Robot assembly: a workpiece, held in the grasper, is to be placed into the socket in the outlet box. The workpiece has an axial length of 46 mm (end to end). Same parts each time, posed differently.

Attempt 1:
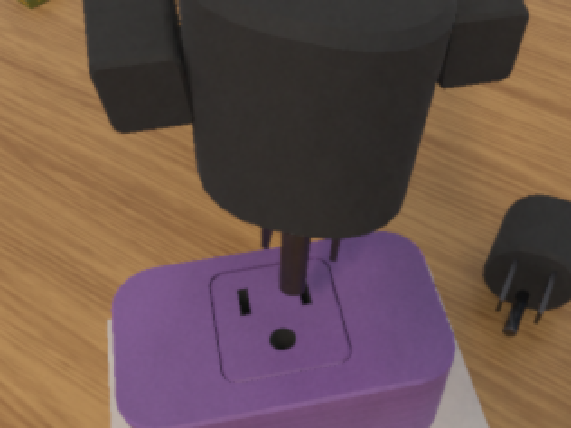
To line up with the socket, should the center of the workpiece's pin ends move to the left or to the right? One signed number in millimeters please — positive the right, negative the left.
-5

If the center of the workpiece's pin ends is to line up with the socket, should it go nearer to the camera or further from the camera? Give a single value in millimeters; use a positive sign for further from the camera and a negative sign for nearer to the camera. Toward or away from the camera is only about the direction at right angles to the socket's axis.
0

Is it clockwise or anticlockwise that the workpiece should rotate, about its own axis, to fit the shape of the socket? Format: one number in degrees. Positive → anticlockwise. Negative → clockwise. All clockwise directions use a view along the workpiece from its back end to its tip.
19
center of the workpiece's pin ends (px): (297, 264)

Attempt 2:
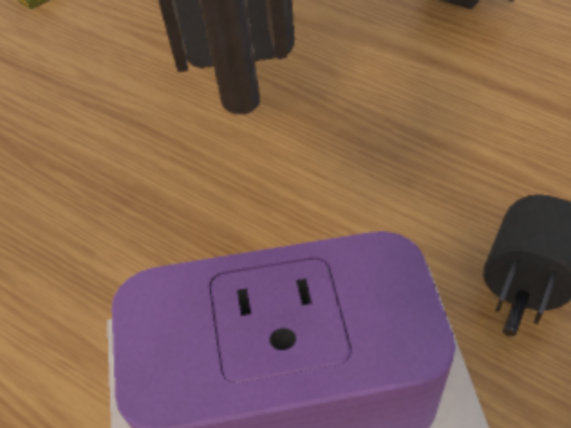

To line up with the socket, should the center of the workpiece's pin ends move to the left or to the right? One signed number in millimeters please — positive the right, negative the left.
0

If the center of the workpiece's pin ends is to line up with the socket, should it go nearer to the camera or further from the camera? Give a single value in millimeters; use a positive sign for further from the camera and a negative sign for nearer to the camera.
0

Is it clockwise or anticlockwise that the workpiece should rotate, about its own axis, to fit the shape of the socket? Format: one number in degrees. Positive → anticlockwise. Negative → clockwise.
0
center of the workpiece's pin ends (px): (235, 76)

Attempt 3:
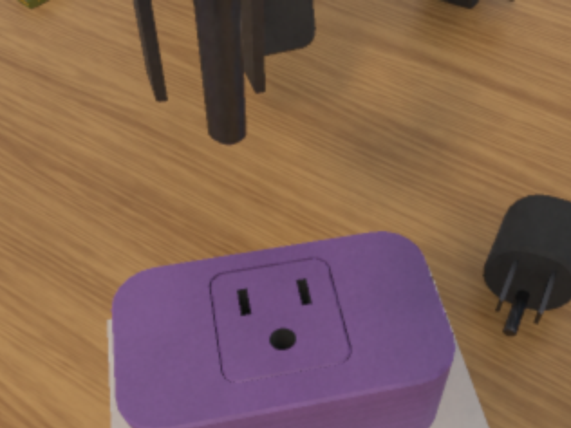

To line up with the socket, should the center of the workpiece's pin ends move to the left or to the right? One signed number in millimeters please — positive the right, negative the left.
3

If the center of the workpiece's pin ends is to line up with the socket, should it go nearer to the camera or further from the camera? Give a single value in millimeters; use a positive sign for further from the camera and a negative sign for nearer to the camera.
2

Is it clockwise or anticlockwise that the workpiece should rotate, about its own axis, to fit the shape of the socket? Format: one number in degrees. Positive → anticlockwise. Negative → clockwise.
-8
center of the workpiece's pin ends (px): (216, 108)

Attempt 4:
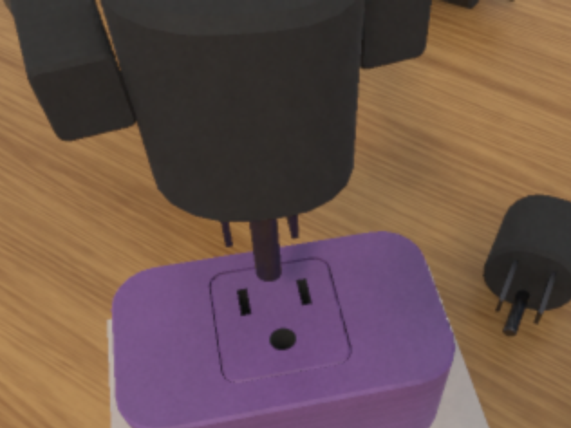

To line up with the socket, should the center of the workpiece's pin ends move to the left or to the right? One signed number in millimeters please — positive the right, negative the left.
0

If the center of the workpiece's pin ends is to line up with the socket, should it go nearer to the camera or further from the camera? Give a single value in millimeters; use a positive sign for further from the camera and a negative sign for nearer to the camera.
-6

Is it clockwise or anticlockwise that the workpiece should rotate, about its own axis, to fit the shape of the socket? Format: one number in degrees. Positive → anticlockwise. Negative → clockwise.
0
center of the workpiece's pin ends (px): (264, 251)

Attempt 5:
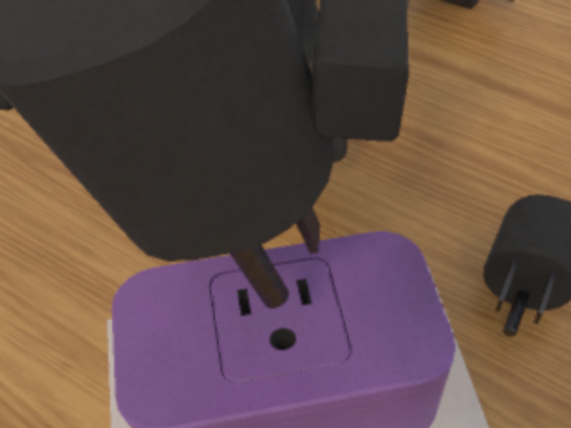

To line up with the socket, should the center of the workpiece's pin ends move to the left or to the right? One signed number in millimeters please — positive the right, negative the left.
-2

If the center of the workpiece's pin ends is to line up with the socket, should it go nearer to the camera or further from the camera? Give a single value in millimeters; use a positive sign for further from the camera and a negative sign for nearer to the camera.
5

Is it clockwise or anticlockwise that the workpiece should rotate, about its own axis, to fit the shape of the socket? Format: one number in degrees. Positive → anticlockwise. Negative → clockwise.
14
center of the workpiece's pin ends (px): (279, 270)

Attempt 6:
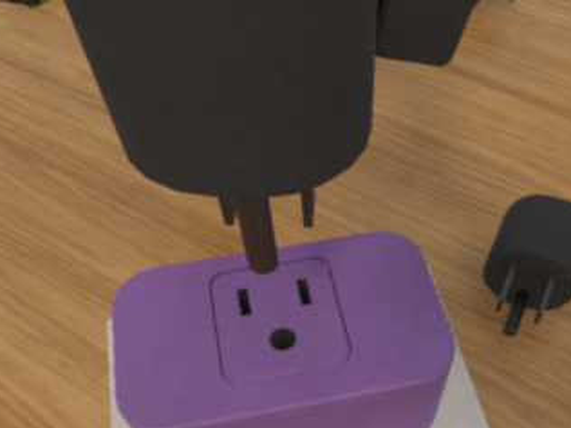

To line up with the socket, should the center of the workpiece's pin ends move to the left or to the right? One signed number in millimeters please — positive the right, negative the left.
-1

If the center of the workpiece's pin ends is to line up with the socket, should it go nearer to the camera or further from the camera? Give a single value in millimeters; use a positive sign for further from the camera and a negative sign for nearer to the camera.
5

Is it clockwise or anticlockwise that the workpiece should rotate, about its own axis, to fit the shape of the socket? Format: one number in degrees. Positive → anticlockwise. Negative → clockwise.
15
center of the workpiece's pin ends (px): (267, 237)

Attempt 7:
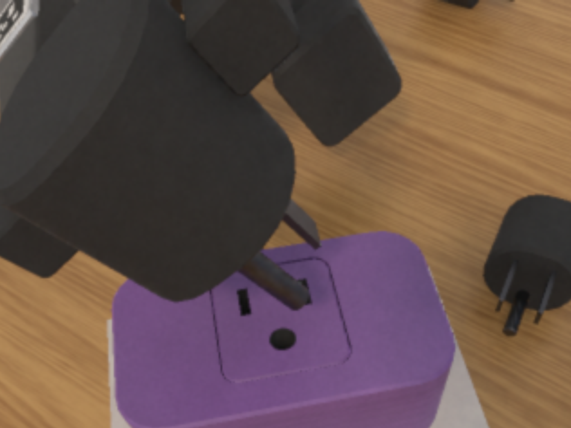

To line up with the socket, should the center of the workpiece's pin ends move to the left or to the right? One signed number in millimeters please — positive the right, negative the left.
-4

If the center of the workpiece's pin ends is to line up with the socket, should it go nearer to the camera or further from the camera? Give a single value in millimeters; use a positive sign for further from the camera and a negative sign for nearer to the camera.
1

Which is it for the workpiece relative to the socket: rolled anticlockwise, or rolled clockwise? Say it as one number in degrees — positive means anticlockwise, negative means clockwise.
0
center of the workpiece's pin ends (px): (294, 276)

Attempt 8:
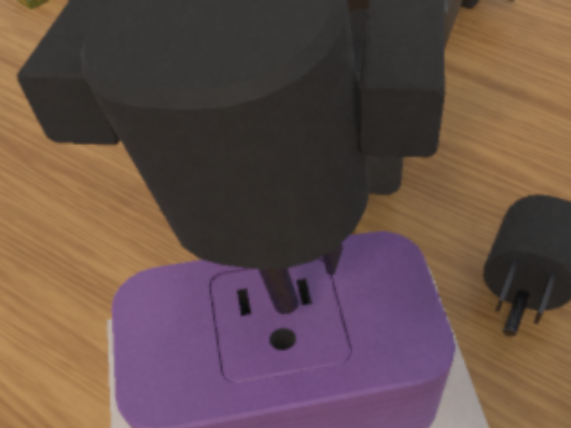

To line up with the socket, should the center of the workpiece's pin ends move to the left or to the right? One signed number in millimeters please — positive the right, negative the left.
-5

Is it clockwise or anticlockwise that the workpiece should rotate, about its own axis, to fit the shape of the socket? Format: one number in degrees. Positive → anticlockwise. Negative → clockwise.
27
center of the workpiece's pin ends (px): (296, 280)
